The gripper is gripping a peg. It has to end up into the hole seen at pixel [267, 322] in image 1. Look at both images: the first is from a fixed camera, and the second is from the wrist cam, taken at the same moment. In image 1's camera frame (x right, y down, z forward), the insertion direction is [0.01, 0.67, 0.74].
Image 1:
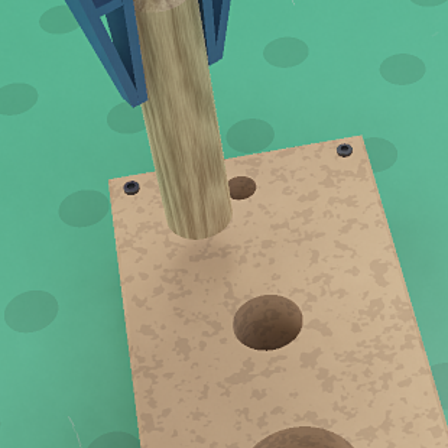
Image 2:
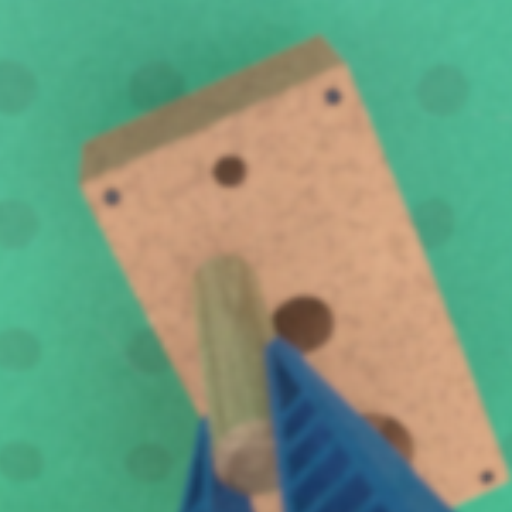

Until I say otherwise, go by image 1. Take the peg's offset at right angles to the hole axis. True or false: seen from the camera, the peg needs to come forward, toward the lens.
True
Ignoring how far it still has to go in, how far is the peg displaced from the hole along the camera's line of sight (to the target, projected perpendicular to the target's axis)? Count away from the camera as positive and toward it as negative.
+23.6 mm
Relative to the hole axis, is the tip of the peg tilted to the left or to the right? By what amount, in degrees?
0 degrees
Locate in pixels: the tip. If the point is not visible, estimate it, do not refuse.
[200, 220]
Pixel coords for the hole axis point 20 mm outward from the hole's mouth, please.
[259, 266]
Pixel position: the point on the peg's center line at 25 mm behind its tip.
[185, 144]
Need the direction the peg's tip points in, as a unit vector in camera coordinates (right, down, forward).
[0.01, 0.67, 0.74]
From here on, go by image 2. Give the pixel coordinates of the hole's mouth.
[301, 325]
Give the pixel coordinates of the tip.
[224, 282]
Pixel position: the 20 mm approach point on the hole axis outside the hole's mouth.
[315, 366]
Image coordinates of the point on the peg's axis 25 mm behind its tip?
[235, 335]
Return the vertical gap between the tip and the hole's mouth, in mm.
11.7
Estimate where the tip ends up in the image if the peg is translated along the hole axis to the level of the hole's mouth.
[219, 261]
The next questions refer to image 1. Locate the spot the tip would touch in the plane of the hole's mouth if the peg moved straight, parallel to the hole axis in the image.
[206, 252]
